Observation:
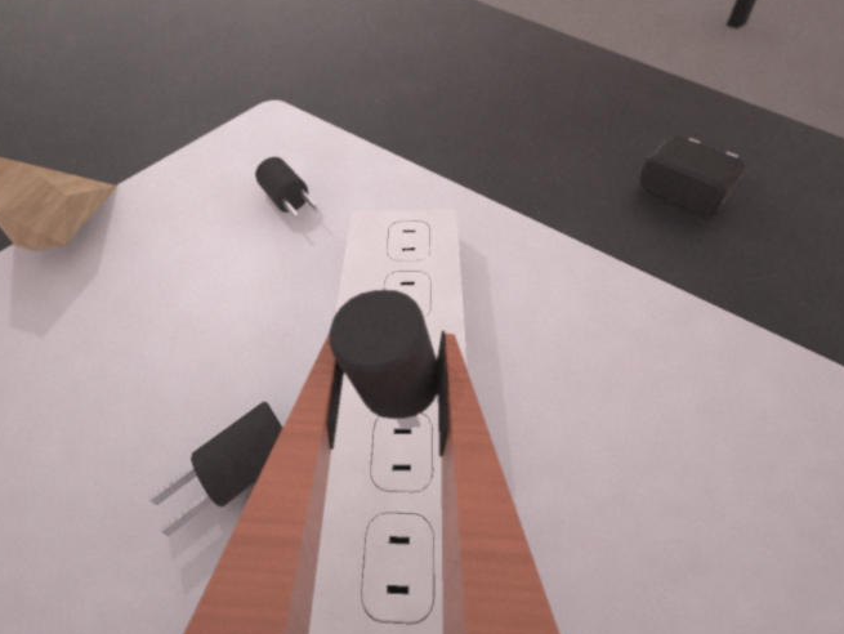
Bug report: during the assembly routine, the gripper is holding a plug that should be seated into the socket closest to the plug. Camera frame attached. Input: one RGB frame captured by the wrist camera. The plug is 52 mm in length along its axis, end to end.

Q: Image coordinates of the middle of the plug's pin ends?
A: (410, 404)
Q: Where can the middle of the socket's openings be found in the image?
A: (402, 449)
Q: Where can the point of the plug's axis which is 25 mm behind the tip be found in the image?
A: (395, 371)
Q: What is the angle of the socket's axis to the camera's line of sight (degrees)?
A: 20
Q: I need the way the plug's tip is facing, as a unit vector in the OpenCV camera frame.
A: [0.20, 0.68, 0.71]
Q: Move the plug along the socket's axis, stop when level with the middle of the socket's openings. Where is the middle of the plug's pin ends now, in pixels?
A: (416, 445)
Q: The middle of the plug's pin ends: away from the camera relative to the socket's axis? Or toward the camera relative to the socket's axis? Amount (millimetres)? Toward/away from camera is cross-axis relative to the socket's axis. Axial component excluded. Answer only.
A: 0.2 mm away
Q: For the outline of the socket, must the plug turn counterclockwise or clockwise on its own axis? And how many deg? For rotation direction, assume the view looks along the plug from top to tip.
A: 0 deg
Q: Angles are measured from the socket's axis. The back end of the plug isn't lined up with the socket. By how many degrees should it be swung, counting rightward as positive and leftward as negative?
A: +7°
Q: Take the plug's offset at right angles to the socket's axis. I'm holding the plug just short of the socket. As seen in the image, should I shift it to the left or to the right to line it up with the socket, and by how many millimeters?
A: To the left, 5.3 mm
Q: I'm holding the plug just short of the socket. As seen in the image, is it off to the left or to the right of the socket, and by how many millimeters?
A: To the right, 5.3 mm
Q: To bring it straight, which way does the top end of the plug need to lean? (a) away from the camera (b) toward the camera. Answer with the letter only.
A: a
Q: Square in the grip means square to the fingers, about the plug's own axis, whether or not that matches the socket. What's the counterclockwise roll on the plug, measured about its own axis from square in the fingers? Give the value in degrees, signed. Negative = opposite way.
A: 1
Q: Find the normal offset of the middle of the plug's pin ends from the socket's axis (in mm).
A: 5.3
